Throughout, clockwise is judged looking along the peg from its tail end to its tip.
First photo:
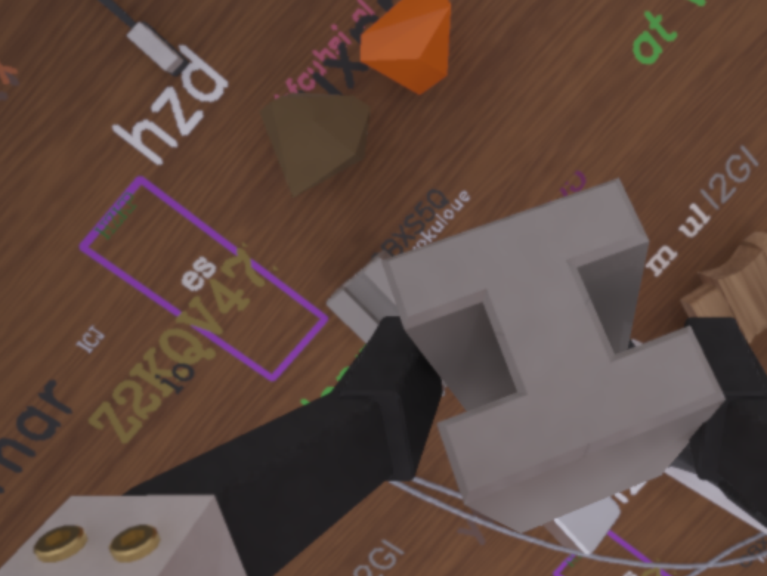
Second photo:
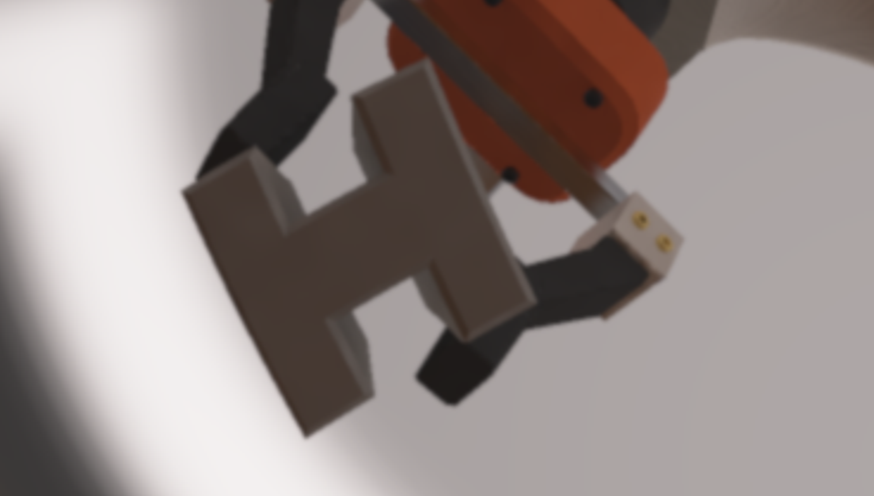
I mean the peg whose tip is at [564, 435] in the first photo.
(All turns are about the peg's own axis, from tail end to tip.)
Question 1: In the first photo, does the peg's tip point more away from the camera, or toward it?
away
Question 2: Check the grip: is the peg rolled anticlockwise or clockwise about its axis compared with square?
anticlockwise
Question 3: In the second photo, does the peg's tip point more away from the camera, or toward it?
toward
